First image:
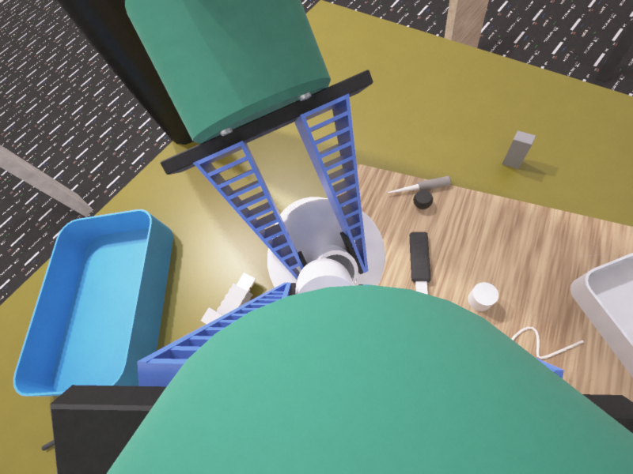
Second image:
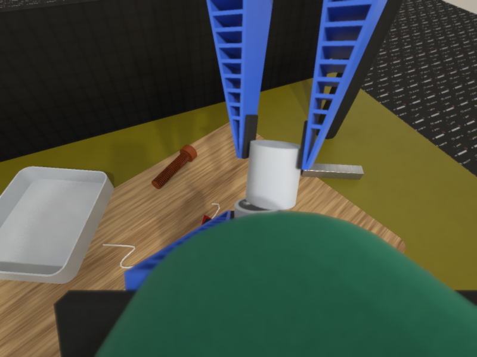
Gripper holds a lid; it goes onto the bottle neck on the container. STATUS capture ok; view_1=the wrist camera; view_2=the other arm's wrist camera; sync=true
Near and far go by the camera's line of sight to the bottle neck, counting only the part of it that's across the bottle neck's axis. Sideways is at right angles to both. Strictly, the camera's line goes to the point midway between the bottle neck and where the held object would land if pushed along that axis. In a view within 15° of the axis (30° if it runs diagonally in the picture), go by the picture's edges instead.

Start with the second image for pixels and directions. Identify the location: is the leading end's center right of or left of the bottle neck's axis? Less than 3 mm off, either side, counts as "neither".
Right
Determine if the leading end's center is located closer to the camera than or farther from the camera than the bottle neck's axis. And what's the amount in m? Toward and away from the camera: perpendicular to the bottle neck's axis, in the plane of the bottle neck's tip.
0.0033 m farther
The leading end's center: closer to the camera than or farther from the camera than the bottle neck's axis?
Farther
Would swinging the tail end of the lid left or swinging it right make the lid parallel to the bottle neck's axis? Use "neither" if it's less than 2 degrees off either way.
Left
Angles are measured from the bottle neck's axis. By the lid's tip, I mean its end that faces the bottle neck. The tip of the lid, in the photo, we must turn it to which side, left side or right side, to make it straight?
right
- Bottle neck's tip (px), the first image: [335, 273]
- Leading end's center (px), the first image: [324, 284]
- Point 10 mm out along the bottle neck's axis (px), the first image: [339, 278]
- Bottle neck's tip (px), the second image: [256, 203]
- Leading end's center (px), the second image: [270, 200]
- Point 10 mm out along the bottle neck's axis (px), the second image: [256, 185]
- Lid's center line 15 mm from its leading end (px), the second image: [273, 172]
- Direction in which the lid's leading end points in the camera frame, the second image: [-0.08, 0.96, 0.28]
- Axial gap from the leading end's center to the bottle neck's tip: 0.0011 m
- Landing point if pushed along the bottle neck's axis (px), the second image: [269, 202]
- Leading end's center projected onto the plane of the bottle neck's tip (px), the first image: [324, 284]
